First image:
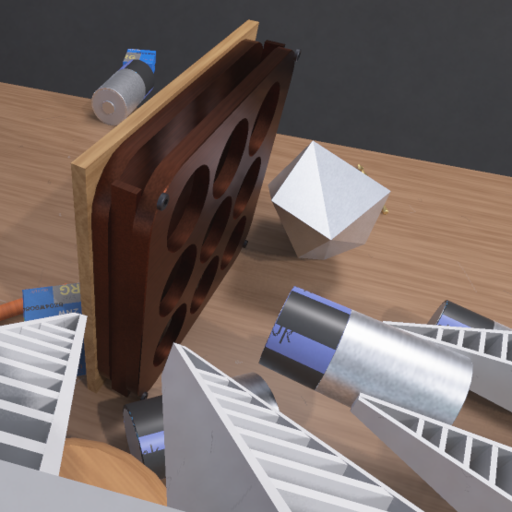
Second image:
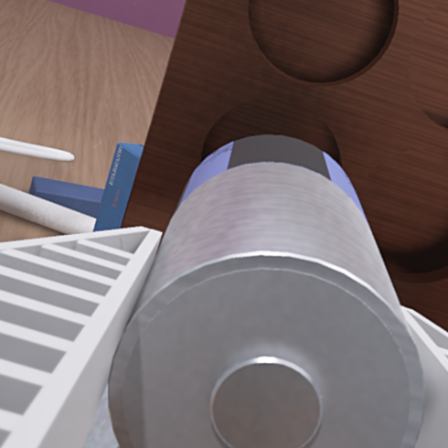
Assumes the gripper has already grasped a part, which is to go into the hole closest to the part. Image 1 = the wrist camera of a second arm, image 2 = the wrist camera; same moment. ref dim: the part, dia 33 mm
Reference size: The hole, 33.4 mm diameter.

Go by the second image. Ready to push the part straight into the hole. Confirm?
Yes. It's lined up and straight, so guide it straight in.
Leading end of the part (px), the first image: (276, 324)
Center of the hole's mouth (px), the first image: (178, 281)
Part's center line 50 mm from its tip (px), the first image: (413, 385)
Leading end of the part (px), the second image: (269, 224)
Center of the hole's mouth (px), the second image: (270, 169)
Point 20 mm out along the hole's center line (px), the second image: (269, 192)
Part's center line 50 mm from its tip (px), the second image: (267, 354)
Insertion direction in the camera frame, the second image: [0.01, -0.26, 0.97]
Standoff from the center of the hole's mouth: 42 mm
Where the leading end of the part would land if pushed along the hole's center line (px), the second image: (270, 169)
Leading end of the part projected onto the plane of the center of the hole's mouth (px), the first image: (178, 281)
